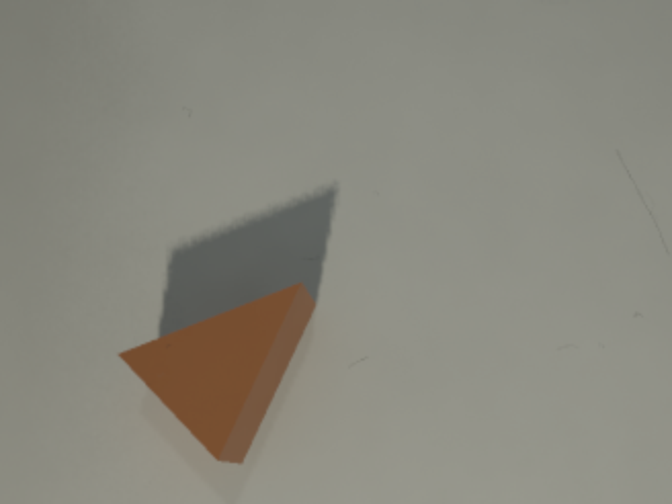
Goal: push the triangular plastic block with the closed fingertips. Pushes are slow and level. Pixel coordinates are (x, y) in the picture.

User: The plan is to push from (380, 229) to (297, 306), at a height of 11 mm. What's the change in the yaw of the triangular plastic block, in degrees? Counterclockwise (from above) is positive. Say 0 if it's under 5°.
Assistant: 0
